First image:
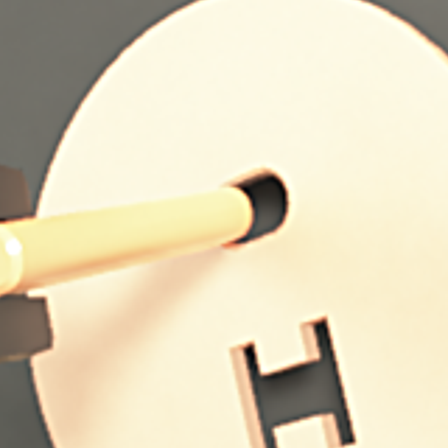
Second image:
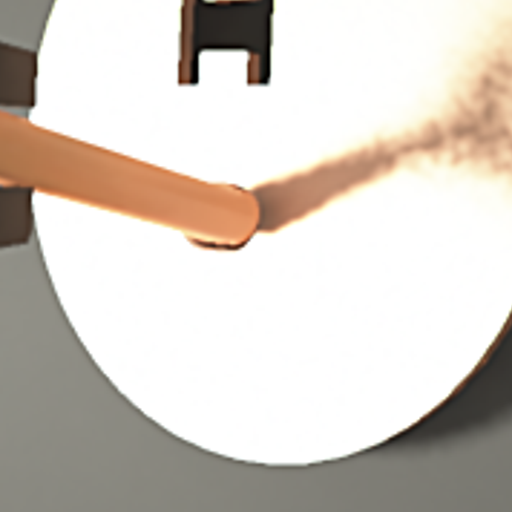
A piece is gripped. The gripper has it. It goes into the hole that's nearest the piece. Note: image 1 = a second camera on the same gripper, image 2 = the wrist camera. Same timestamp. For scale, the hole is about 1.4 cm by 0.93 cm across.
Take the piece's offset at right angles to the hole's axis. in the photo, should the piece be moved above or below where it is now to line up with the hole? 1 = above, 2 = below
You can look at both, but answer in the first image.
1
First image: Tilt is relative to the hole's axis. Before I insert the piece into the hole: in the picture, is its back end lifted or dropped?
Dropped
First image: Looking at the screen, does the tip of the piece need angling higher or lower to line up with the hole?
Lower
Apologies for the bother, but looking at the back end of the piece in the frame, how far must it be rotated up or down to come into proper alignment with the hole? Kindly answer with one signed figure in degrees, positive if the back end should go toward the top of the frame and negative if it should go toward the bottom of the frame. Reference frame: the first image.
+10°
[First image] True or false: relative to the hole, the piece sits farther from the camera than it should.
True
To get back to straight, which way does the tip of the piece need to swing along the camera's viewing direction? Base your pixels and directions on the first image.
Toward the camera
